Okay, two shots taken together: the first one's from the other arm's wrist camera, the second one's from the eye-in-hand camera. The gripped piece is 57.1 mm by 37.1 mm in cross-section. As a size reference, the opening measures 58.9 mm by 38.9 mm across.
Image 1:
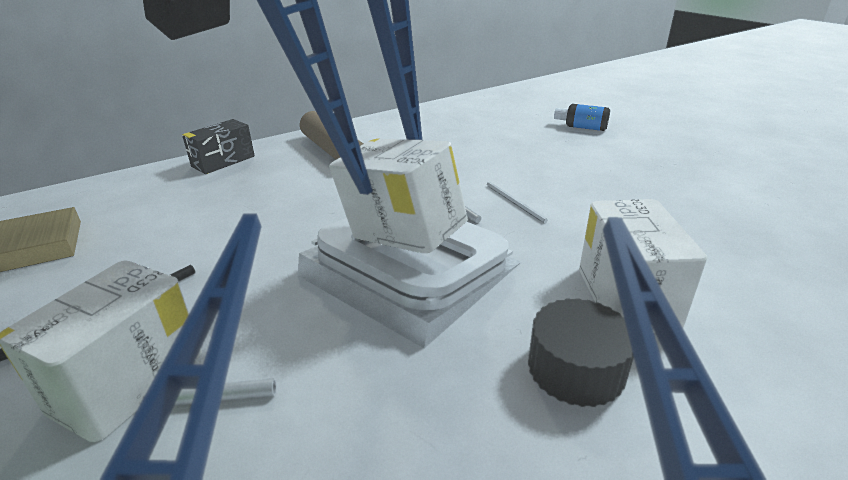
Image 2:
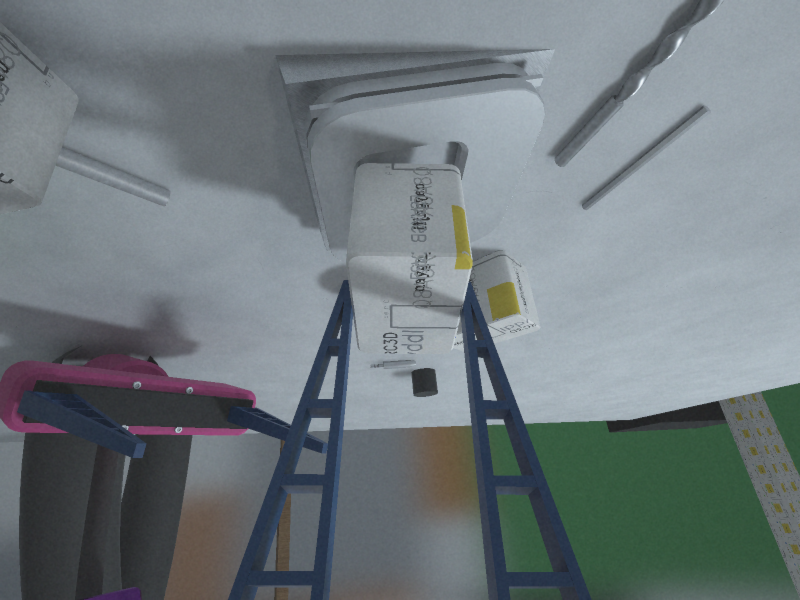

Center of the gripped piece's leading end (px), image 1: (409, 228)
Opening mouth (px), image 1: (413, 243)
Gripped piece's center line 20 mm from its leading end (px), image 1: (400, 196)
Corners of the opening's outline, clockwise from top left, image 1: (350, 236), (397, 217), (476, 250), (433, 275)
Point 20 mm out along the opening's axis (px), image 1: (415, 210)
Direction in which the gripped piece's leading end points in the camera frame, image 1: [0.23, 0.85, 0.48]
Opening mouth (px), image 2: (408, 205)
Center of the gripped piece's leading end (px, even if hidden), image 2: (406, 224)
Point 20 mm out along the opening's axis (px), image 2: (420, 245)
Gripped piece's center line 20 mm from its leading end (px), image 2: (406, 260)
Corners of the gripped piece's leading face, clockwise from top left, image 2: (357, 163), (459, 164), (443, 270), (366, 269)
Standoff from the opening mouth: 9.6 mm
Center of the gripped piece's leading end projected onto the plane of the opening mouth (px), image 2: (400, 205)
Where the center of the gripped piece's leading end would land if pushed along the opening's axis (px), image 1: (408, 244)
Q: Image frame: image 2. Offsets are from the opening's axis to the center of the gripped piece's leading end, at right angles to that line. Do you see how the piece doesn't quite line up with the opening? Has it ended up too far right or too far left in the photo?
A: It's ended up too far left.
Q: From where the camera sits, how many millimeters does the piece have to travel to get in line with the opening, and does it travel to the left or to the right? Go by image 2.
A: 3.1 mm, to the right
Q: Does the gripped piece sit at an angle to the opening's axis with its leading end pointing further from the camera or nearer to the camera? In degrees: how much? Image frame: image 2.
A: 15° further
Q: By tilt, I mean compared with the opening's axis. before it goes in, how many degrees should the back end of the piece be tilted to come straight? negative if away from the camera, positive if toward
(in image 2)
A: -15°
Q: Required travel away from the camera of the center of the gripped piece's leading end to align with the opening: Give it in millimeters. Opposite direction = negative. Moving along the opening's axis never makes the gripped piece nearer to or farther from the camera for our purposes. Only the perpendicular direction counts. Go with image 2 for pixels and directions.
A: 1.6
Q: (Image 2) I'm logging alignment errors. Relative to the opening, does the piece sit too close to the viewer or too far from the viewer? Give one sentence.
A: It sits too close to the viewer.
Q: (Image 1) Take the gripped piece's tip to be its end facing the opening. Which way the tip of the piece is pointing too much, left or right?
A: It points too much to the right.
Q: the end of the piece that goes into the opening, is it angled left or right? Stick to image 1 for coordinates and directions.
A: right
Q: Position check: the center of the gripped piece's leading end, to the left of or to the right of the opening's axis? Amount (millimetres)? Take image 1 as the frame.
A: 2.7 mm left
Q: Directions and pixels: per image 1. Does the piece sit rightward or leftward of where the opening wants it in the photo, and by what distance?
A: Leftward, 2.7 mm
